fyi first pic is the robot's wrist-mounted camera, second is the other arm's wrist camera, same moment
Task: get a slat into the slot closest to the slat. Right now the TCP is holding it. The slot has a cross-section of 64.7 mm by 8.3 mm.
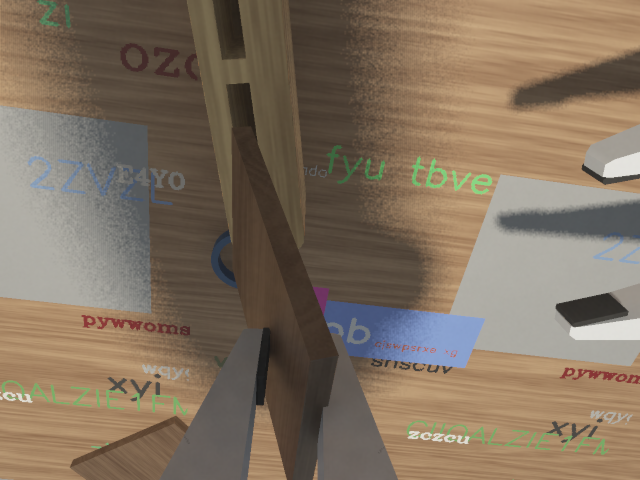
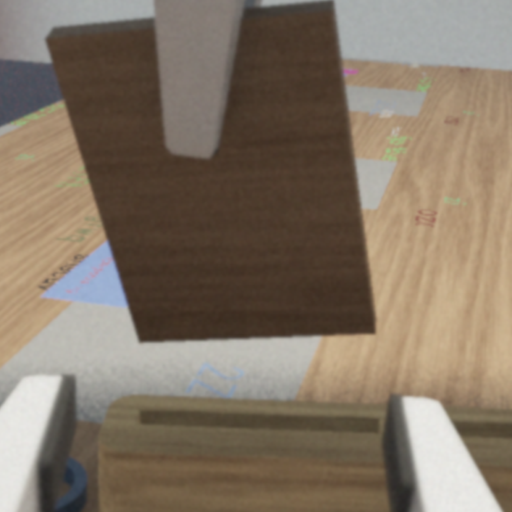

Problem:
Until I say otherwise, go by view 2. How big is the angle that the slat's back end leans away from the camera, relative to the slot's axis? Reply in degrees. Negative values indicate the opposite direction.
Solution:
-16
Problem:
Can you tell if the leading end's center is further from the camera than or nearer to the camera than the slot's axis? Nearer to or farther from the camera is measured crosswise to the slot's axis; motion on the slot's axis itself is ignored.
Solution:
further
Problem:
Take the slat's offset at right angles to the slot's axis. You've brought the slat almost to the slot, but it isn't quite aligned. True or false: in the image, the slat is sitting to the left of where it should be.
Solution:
True
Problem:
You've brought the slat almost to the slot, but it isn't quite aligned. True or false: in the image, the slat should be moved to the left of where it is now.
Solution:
False
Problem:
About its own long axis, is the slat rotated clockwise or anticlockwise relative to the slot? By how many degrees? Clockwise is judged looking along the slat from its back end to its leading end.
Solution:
clockwise, 8°
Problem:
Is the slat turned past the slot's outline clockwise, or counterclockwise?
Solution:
clockwise
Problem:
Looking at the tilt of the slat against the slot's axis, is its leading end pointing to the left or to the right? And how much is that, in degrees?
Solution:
right, 11°
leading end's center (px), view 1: [240, 204]
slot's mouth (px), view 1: [250, 167]
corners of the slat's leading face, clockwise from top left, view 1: [231, 127], [250, 125], [248, 266], [232, 268]
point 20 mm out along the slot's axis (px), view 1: [244, 192]
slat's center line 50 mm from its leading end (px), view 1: [274, 315]
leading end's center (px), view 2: [256, 331]
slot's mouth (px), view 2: [259, 420]
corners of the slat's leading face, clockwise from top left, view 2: [144, 328], [377, 319], [375, 335], [138, 344]
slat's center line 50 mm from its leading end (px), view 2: [220, 169]
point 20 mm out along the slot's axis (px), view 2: [262, 352]
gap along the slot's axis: 25.5 mm
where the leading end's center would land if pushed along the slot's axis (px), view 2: [252, 418]
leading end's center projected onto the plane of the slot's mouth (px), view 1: [248, 171]
